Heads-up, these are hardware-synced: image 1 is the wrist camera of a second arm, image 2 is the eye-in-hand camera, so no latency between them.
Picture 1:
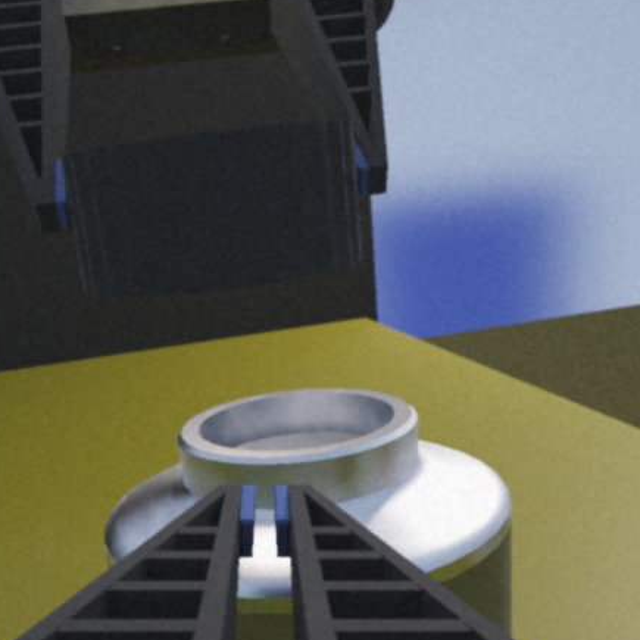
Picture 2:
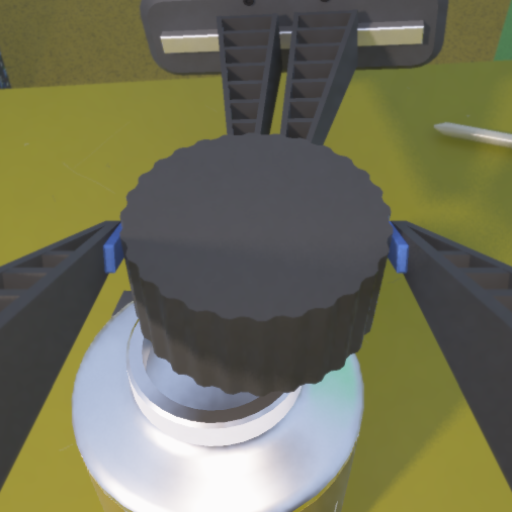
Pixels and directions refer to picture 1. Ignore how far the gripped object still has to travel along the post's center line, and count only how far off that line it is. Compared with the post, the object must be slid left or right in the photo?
Right

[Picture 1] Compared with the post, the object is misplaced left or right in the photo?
Left

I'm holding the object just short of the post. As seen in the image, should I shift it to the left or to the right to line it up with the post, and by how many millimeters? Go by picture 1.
To the right, 11 mm

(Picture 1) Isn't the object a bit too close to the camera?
No
